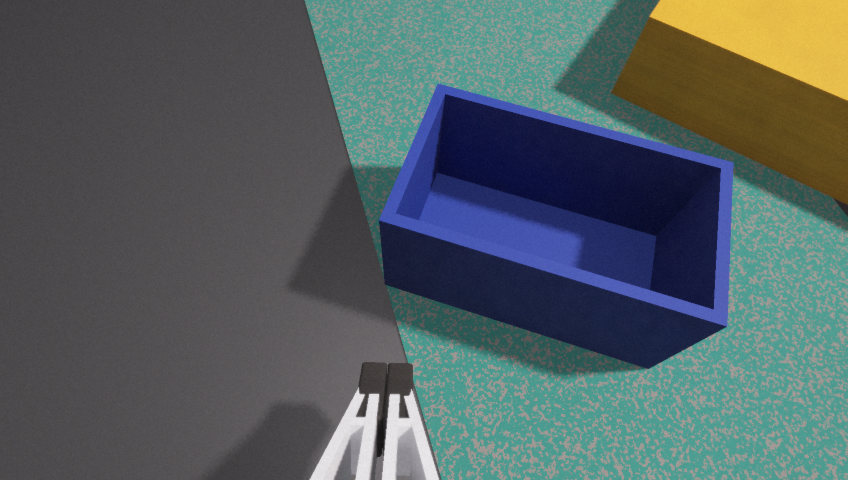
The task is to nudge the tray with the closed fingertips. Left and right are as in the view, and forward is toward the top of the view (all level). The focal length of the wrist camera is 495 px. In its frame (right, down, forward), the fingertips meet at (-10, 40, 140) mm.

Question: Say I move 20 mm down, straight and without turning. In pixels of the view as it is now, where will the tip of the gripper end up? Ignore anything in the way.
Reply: (389, 394)

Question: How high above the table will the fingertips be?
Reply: 20 mm

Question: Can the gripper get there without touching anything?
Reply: Yes.

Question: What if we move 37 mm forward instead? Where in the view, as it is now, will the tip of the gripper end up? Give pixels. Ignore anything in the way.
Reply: (391, 263)

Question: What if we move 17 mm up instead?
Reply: (385, 366)
